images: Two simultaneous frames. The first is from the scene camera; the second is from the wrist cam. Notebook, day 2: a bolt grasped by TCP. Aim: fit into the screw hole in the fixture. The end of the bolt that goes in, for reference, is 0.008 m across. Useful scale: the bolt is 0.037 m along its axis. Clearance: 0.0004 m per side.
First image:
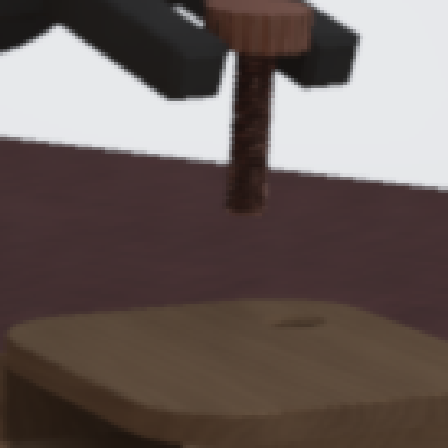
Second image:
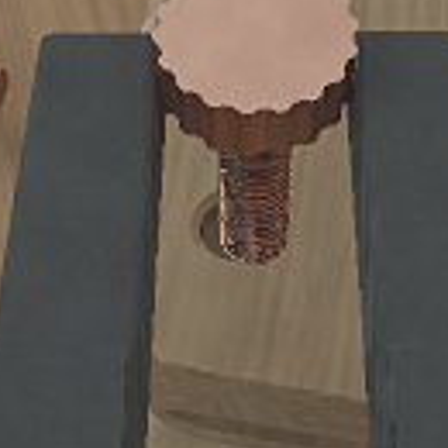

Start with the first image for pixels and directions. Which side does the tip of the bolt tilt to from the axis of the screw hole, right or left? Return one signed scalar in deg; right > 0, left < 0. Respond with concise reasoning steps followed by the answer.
Tip at x=245, y=211
30 mm back along its center line: x=255, y=47
If it were straight, that would be at x=248, y=45
The difference has a component of 7.7 px right
At about 5.62 px/mm, that's 7.7 / 5.62 = 1.4 mm
Its upper end leans asin(1.4 / 30) = 3° that way, so its tip points left
So: -3

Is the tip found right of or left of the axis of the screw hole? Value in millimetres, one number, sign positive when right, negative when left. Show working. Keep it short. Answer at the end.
Tip at x=245, y=211, screw hole at x=294, y=321
Gap along the axis ≈ 18.7 mm
Pushed straight in, it lands at x=243, y=312
Its miss has a component of 50.7 px left
Scale that way ≈ 5.52 px/mm
Offset = 50.7 / 5.52 = 9.2 mm
So: -9.2

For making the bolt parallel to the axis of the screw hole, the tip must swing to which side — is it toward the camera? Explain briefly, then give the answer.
If it were straight, the bolt would be seen about 80° from end-on
It's seen about 76° from end-on
Its upper end leans 80 - 76 = 4° toward the camera, so its tip points away from the camera
So: Yes

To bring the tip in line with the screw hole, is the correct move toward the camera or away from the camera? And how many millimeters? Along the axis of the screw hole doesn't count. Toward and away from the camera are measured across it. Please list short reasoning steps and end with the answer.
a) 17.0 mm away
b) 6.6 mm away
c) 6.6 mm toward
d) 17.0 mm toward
The first image: tip at x=245, y=211, screw hole at x=294, y=321
The second image: tip at x=254, y=237, screw hole at x=233, y=225
Let g be the gap along the axis, d the offset away from the first image's camera, and s the offset to the right in the first image
s ≈ -9.2 mm
In the first image it looks 19.6 mm out along the axis: 0.98 g + 0.21 d = 19.6
In the second image it looks -1.5 mm out along the axis: 0.45 g - 0.67 d + 0.59 s = -1.5
Solving: g = 18.6 mm, d = 6.6 mm
So: c

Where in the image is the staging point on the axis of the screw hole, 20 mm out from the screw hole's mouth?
x=296, y=211

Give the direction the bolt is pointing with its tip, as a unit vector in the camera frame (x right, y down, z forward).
[-0.06, 0.95, 0.31]

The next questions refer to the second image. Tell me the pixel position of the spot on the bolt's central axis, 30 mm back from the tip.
x=255, y=78

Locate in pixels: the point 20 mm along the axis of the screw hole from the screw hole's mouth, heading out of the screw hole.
x=230, y=148

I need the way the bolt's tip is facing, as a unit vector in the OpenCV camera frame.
[-0.01, 0.53, 0.85]

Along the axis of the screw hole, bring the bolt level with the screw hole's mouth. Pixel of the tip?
x=255, y=303
